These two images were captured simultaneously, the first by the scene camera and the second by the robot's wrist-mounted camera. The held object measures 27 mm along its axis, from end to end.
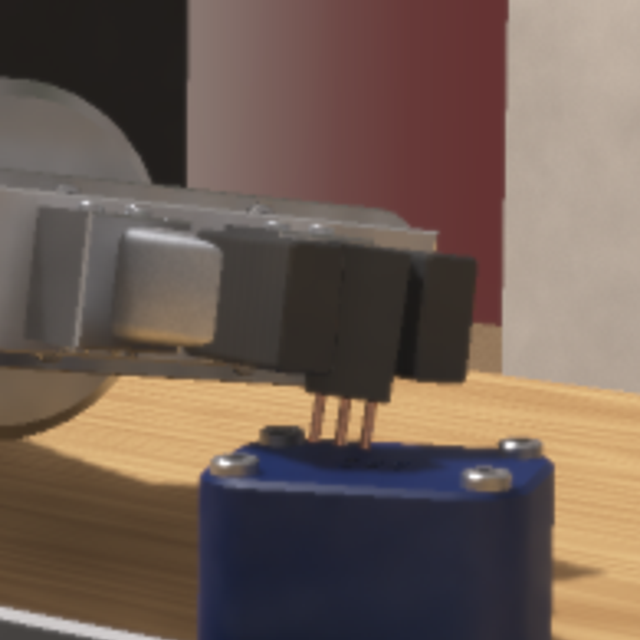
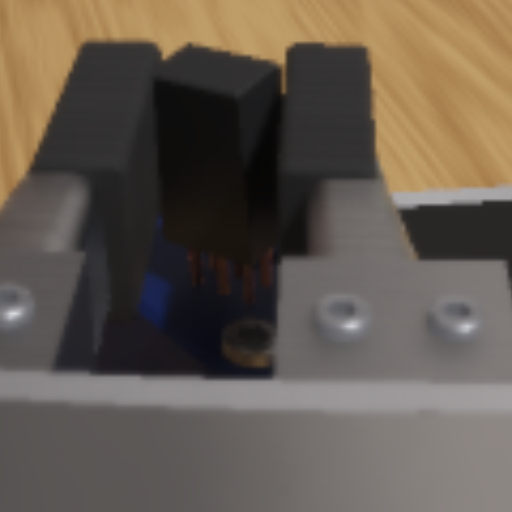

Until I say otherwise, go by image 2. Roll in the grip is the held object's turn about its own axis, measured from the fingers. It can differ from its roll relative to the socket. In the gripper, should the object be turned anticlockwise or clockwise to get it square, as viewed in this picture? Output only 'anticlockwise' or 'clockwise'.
anticlockwise
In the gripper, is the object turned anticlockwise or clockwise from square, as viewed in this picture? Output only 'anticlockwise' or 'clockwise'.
clockwise
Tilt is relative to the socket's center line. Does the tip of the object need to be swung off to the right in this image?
No.
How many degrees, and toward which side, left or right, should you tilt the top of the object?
11 degrees, right
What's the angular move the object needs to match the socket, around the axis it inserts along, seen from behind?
17 degrees clockwise
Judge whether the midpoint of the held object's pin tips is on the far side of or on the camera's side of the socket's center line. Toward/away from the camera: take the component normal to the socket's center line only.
Camera's side
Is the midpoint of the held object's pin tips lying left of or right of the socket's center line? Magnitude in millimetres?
Left, 0.4 mm
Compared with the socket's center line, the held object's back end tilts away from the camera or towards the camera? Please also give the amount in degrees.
Towards, 3 degrees
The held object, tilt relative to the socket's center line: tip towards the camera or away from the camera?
Away
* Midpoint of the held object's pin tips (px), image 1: (339, 445)
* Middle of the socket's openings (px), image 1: (373, 464)
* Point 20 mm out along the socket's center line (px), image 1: (376, 314)
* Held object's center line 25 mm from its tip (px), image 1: (365, 262)
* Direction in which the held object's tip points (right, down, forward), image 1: [-0.14, 0.98, -0.11]
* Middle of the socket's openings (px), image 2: (241, 246)
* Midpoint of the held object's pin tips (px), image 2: (232, 283)
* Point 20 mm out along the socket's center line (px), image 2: (262, 96)
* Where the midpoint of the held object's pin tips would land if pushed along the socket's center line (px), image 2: (231, 290)
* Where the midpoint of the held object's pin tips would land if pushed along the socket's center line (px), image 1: (339, 452)
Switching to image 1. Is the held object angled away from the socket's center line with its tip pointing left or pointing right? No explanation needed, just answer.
Left
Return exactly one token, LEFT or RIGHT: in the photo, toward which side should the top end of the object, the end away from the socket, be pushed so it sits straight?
LEFT
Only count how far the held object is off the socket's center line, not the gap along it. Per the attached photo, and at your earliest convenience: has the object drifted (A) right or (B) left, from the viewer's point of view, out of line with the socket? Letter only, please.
B
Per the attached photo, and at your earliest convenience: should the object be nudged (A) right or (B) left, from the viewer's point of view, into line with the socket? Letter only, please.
A
